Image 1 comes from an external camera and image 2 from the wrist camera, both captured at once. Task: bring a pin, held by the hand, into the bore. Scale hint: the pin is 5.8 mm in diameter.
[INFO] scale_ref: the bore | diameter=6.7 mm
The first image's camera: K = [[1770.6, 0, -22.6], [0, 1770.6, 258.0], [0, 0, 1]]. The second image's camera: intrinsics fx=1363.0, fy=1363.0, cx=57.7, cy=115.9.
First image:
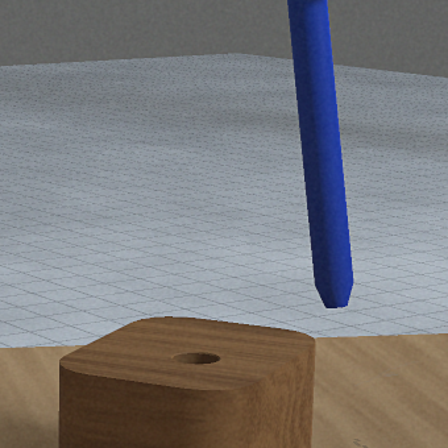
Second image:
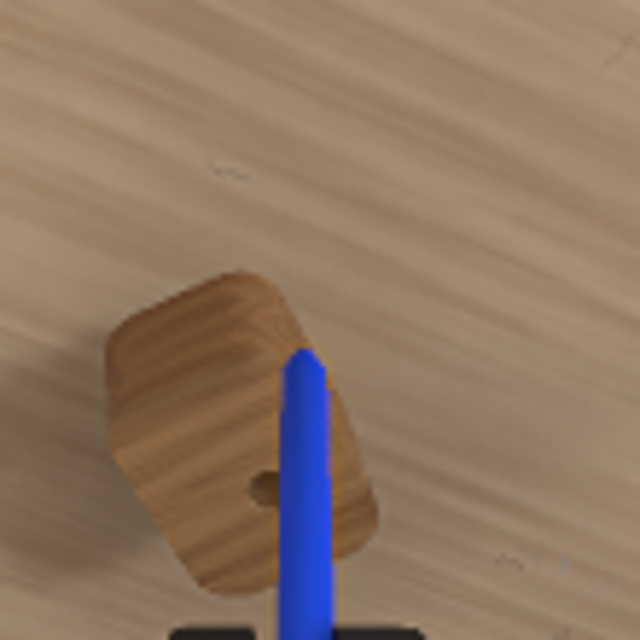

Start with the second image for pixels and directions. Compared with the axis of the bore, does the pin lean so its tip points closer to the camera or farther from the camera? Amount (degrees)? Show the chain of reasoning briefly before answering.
If it were straight, the pin would be seen about 34° from end-on
It's seen about 35° from end-on
Its tail end leans 35 - 34 = 1° farther from the camera, so its tip points closer to the camera
So: 1° closer

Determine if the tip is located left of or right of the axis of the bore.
right

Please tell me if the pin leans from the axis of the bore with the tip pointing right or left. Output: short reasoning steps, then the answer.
Tip at (303, 359)
30 mm back along its center line: (305, 516)
If it were straight, that would be at (347, 509)
The difference has a component of 42.5 px left
At about 9.07 px/mm, that's 42.5 / 9.07 = 4.7 mm
Its tail end leans asin(4.7 / 30) = 9° that way, so its tip points right
So: right

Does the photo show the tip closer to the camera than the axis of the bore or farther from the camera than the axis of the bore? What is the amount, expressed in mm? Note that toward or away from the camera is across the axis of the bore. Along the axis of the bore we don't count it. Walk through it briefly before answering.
The second image: tip at (303, 359), bore at (271, 490)
The first image: tip at (336, 306), bore at (195, 357)
Let g be the gap along the axis, d the offset away from the second image's camera, and s the offset to the right in the second image
s ≈ 8.5 mm
In the second image it looks -15.5 mm out along the axis: 0.63 g + 0.77 d - 0.03 s = -15.5
In the first image it looks 8.4 mm out along the axis: 0.97 g - 0.21 d - 0.15 s = 8.4
Solving: g = 4.8 mm, d = -23.8 mm
So: 23.8 mm closer
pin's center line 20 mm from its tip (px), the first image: (323, 174)
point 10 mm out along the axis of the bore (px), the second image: (281, 538)
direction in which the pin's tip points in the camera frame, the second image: [0.16, -0.43, 0.89]
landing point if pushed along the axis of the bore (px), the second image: (298, 339)
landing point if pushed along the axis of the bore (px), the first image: (335, 338)

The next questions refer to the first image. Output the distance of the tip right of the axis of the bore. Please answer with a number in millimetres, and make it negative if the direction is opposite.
20.1

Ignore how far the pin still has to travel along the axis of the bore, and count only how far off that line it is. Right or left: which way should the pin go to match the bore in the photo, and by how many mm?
Left, 20.1 mm
